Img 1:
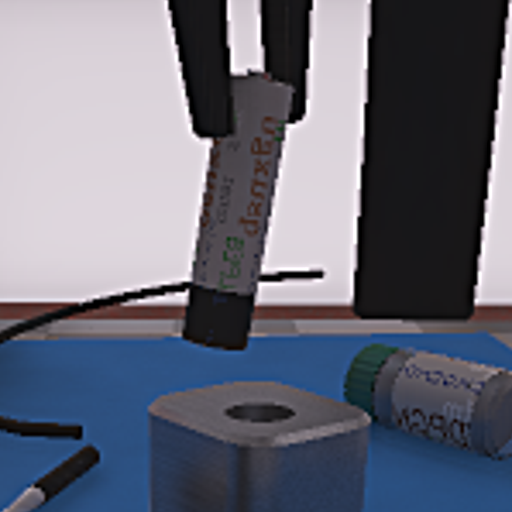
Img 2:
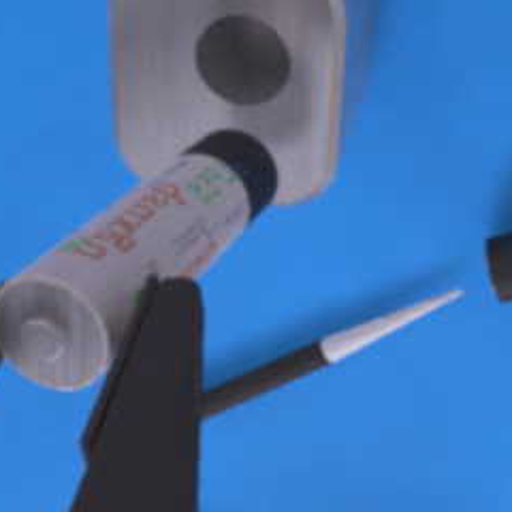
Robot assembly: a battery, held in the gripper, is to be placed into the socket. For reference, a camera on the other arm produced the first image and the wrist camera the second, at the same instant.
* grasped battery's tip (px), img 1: (214, 343)
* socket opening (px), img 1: (259, 412)
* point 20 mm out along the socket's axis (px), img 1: (262, 314)
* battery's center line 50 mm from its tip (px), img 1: (258, 79)
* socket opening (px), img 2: (242, 61)
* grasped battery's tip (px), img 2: (235, 172)
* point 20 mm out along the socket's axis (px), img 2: (207, 108)
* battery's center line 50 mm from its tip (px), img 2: (47, 335)
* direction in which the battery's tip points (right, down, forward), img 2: [0.21, -0.36, 0.91]
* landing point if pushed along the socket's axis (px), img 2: (254, 140)
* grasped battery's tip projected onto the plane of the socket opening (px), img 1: (213, 401)
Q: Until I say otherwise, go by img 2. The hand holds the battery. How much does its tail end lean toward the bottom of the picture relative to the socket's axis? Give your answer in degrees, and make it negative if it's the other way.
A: -4
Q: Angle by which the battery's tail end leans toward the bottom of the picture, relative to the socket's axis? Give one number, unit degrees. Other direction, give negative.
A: -4
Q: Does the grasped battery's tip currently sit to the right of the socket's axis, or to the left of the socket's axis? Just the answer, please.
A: right
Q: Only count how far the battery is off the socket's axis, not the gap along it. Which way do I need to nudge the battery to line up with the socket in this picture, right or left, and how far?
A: Left, 0.6 mm
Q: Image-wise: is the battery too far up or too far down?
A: Too far down
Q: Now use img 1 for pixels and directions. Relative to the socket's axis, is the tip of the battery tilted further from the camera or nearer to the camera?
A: nearer
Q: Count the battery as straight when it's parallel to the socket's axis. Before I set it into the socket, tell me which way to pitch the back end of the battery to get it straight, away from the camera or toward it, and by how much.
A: Toward the camera by 3°
